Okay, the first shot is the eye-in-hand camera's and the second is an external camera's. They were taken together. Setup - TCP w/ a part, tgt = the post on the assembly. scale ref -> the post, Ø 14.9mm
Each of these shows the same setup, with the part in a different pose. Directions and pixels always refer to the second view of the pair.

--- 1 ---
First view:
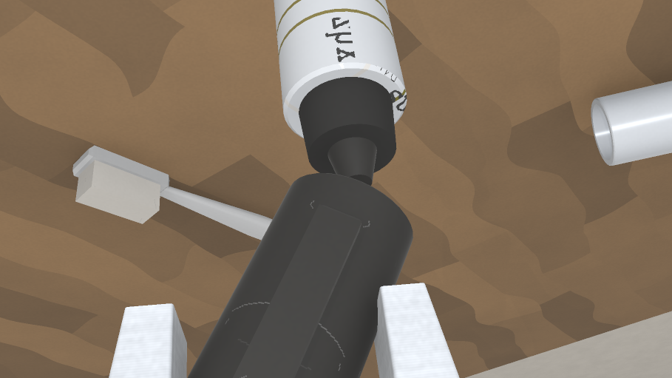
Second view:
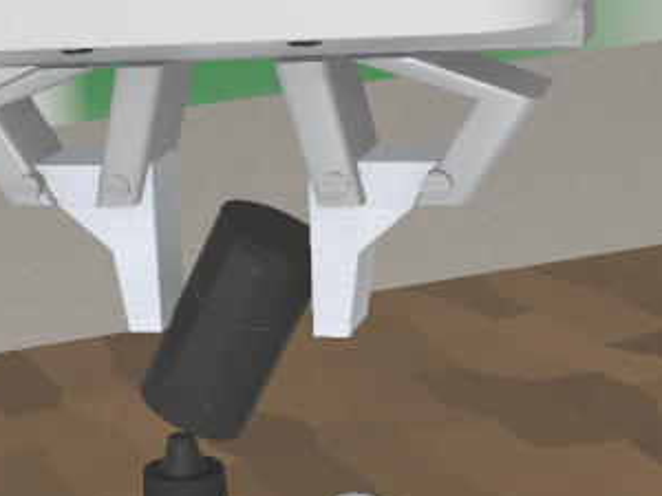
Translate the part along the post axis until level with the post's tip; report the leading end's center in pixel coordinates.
(193, 433)
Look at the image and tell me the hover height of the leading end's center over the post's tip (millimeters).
4.5 mm

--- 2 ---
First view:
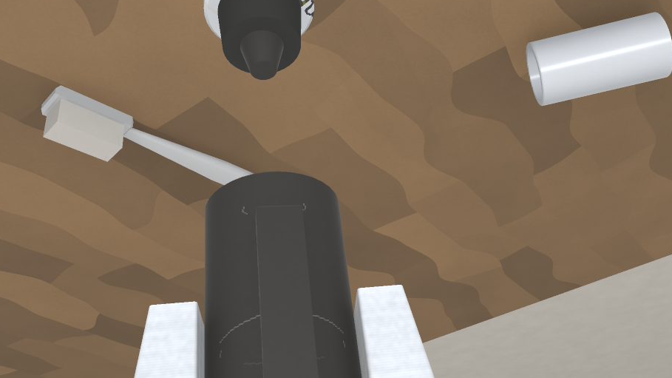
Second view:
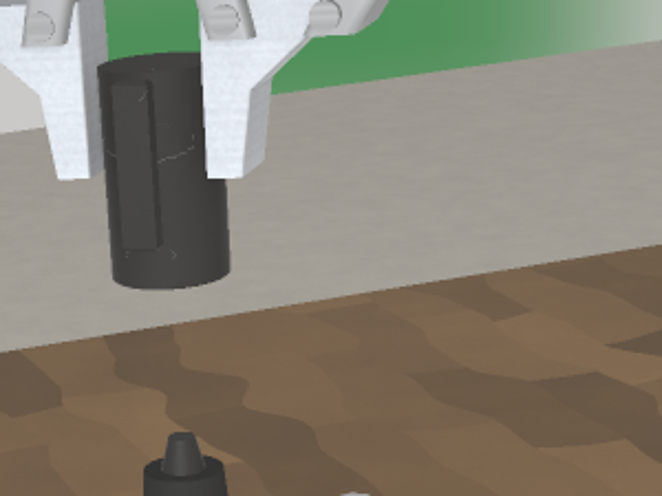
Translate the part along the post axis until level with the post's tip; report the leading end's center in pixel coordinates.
(181, 435)
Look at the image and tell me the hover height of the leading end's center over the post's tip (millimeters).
27.8 mm

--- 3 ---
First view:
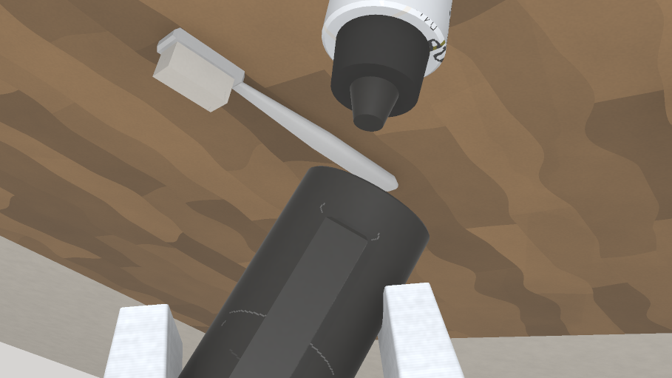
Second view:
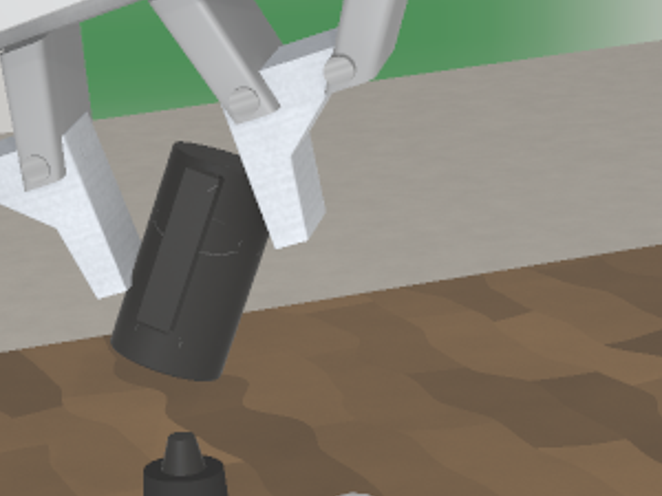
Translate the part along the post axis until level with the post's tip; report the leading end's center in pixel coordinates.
(169, 435)
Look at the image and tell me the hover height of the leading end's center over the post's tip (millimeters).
13.3 mm
